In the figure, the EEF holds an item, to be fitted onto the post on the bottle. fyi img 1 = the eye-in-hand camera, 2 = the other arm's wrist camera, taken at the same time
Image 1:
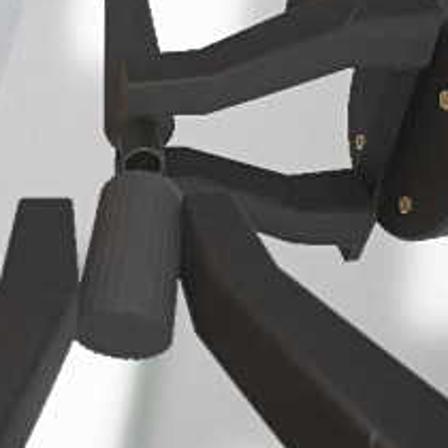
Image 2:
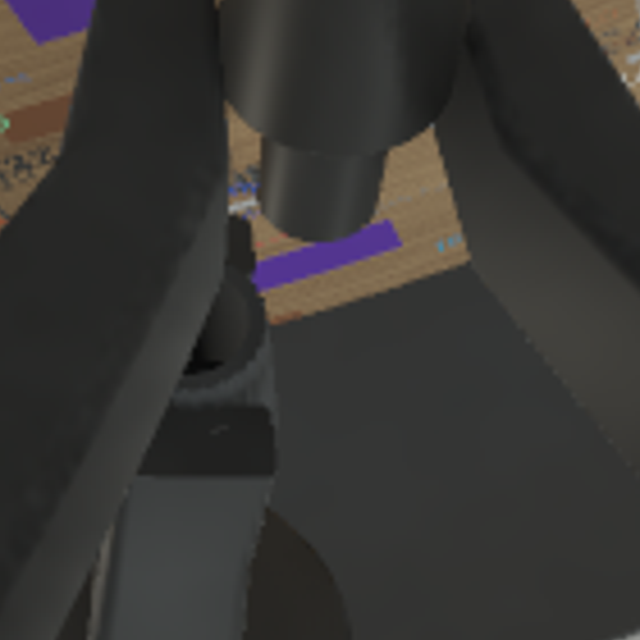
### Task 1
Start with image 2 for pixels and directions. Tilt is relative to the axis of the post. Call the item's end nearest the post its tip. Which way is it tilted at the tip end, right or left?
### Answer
left
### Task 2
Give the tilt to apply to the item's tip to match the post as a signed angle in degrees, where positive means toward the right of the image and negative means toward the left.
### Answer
+6°
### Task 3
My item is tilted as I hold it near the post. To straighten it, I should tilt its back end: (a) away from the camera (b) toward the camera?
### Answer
b
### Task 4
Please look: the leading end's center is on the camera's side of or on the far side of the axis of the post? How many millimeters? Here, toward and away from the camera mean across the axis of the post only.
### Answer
1 mm to the far side
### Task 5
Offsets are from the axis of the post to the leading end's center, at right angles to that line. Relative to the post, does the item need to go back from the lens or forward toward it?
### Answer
Forward toward the lens, 1 mm.
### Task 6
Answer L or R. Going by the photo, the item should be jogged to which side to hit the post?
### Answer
R
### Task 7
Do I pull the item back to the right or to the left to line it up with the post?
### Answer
right
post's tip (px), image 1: (143, 166)
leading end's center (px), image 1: (141, 199)
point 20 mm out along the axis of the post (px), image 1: (147, 227)
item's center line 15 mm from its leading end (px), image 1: (132, 265)
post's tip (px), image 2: (317, 197)
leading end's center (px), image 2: (189, 322)
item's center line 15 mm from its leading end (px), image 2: (201, 376)
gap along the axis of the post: 23 mm
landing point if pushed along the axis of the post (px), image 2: (195, 179)
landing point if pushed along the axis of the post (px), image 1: (136, 129)
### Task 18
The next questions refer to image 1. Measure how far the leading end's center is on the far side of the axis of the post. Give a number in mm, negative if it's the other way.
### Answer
-10
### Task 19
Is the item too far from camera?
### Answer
No
